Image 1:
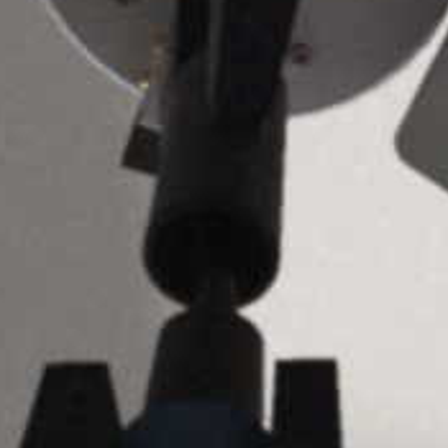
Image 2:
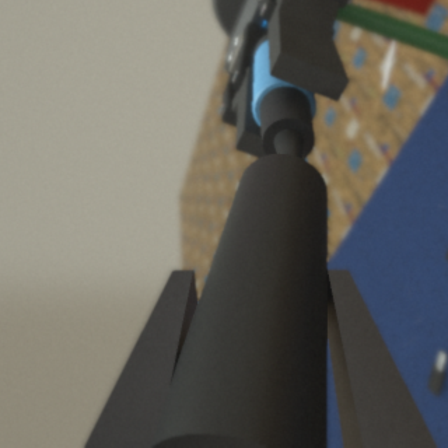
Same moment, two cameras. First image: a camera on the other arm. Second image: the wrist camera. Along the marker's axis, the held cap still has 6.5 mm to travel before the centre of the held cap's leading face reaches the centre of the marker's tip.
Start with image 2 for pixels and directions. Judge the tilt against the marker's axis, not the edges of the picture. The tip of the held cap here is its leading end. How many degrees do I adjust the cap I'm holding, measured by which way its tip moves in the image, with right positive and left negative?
-8°
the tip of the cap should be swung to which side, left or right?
left
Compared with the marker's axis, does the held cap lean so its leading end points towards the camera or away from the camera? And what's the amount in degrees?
3 degrees away
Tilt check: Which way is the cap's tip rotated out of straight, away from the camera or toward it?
The tip is rotated 3° away from the camera.
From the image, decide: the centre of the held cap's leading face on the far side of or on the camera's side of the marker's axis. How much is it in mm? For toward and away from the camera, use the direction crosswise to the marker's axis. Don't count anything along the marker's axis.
0.5 mm to the far side
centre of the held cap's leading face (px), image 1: (211, 258)
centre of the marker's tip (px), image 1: (218, 282)
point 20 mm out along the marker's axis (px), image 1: (229, 182)
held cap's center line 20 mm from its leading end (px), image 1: (221, 182)
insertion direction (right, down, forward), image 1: [0.02, 0.69, -0.72]
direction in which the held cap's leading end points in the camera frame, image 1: [0.04, 0.57, -0.82]
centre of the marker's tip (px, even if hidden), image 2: (292, 169)
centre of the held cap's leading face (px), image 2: (282, 191)
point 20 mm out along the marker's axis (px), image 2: (300, 238)
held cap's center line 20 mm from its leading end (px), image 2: (269, 268)
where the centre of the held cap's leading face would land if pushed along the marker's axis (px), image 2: (281, 171)
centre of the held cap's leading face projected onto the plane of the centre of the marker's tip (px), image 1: (207, 292)
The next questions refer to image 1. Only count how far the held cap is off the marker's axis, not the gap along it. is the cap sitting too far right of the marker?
no
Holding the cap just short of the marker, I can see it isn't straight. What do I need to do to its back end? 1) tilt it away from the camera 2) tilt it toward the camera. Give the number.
2
